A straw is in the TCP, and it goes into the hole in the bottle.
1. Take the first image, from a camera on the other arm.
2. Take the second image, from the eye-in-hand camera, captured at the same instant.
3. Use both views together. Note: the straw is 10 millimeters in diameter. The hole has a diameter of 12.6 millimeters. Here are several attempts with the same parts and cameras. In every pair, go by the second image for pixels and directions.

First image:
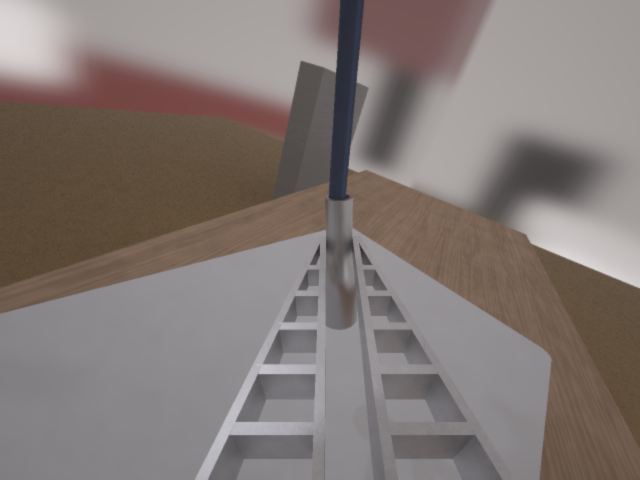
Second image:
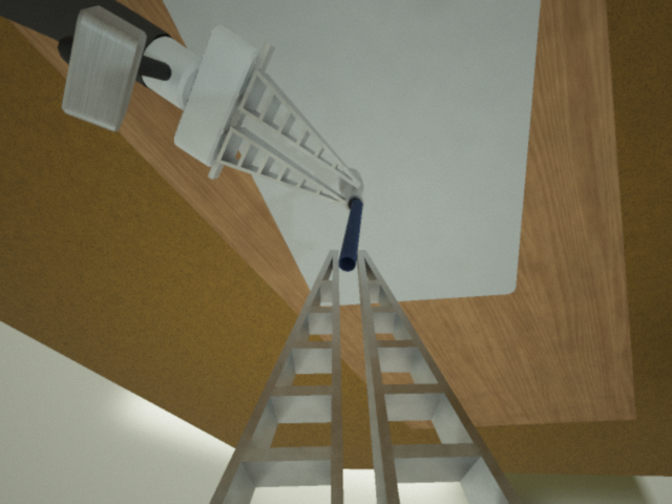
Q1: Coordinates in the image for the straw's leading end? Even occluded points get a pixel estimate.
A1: [357, 204]

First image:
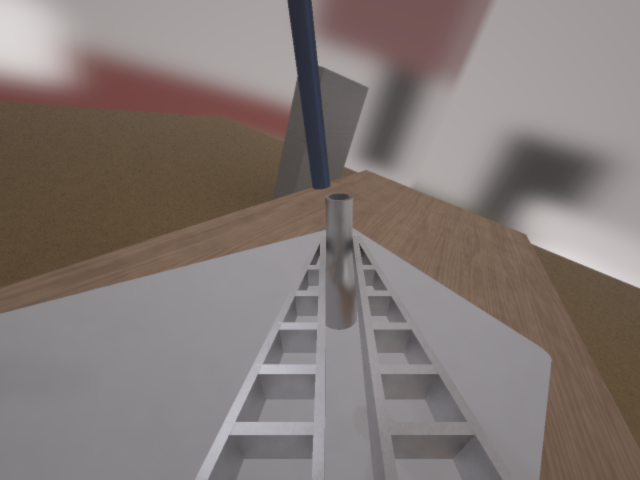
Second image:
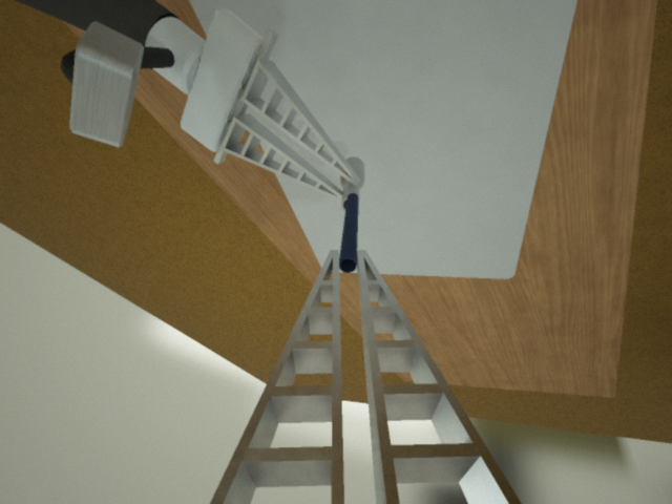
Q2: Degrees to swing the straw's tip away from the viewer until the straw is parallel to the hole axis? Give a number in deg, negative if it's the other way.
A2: -6
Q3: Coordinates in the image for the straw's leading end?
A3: [352, 198]

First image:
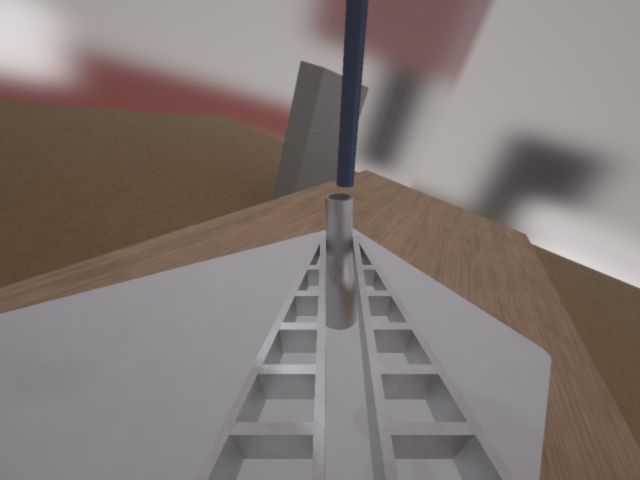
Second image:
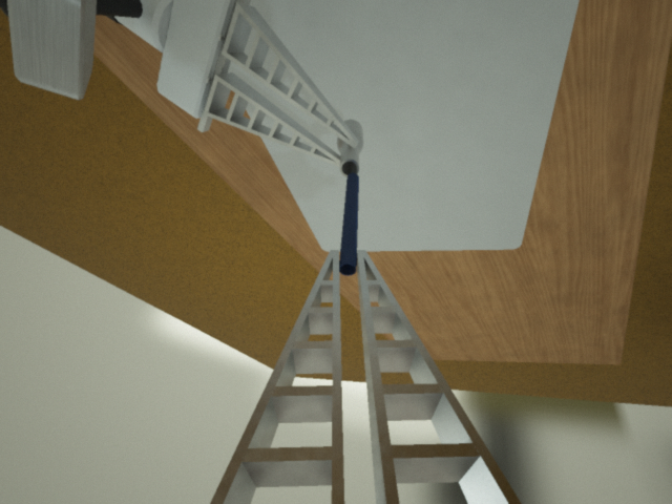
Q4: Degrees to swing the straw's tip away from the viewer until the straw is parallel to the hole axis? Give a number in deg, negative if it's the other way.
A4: 3
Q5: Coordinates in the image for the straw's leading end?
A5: [353, 178]

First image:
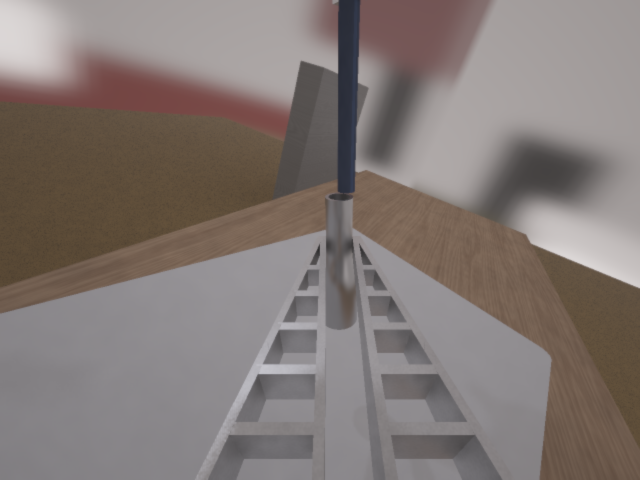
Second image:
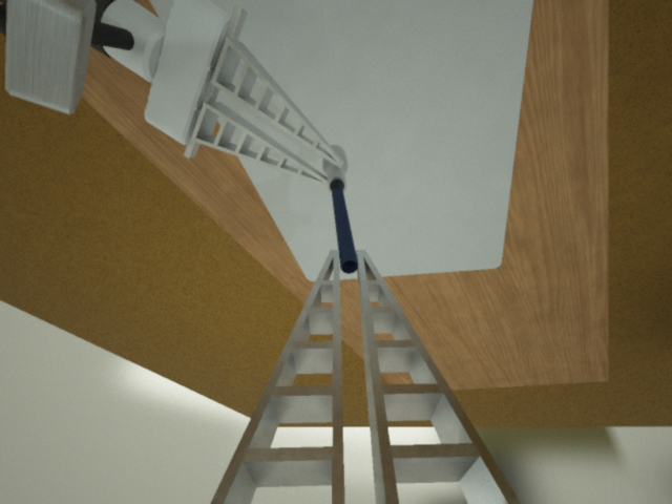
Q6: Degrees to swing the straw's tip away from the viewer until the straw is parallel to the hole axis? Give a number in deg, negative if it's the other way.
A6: 2
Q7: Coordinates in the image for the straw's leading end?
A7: [337, 192]

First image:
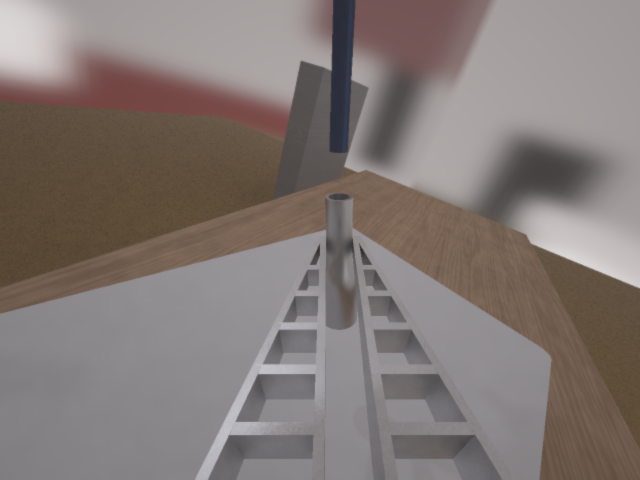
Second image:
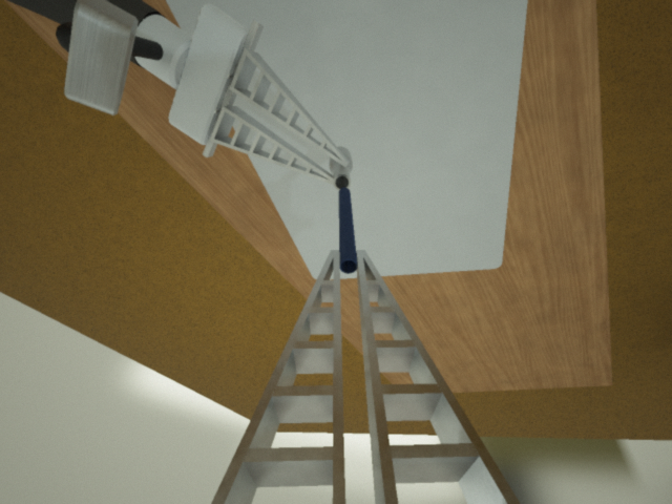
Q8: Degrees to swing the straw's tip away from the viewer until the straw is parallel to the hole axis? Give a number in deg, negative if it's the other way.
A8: 2
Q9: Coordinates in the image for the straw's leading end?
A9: [344, 193]
